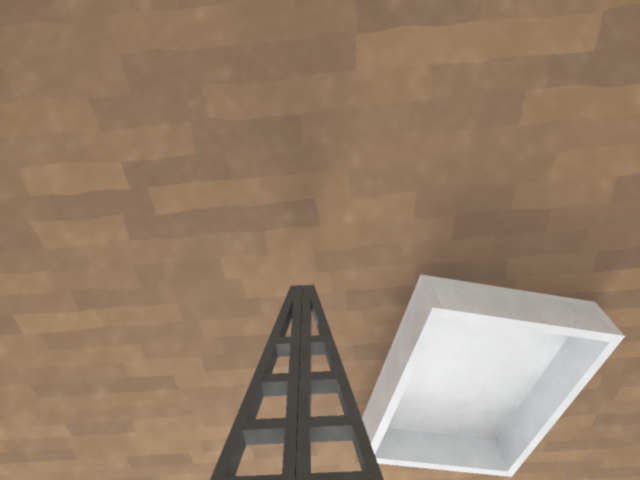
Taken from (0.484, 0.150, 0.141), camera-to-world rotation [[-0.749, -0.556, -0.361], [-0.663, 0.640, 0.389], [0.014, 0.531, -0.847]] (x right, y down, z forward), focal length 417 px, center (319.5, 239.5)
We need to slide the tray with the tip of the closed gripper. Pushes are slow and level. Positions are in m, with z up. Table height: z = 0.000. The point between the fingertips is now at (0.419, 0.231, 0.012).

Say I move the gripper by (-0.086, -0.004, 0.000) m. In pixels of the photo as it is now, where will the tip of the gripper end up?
(450, 380)

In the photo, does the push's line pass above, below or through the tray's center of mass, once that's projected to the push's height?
Through it

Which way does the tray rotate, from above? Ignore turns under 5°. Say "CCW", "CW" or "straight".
straight

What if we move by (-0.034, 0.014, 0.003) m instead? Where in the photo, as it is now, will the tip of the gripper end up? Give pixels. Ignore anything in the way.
(340, 355)

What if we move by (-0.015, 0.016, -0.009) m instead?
(306, 316)

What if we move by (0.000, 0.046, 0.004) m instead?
(233, 360)

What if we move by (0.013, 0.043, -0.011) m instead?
(218, 316)
